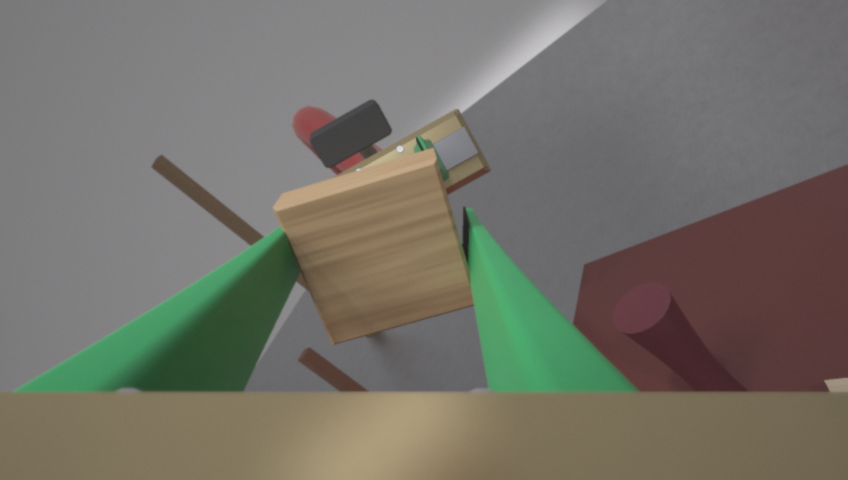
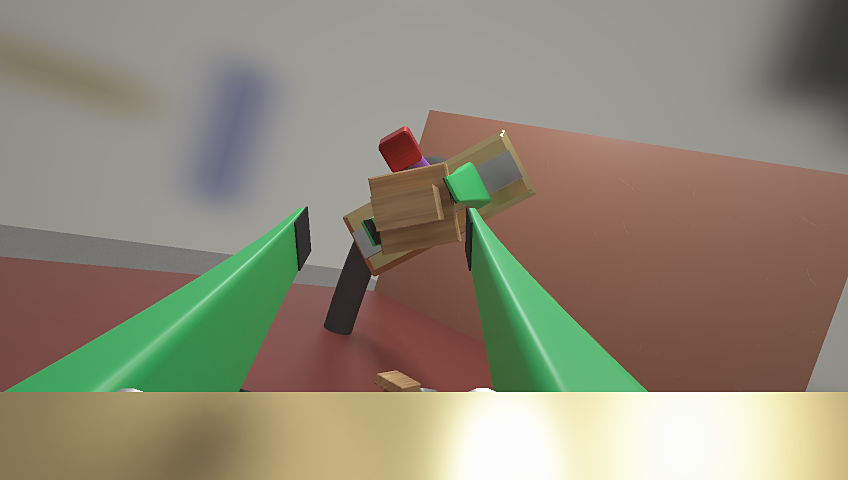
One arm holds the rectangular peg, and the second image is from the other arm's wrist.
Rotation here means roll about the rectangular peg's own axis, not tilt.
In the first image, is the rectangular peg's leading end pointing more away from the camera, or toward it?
Away
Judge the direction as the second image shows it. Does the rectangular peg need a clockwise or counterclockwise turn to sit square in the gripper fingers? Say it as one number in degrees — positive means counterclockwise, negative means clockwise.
16
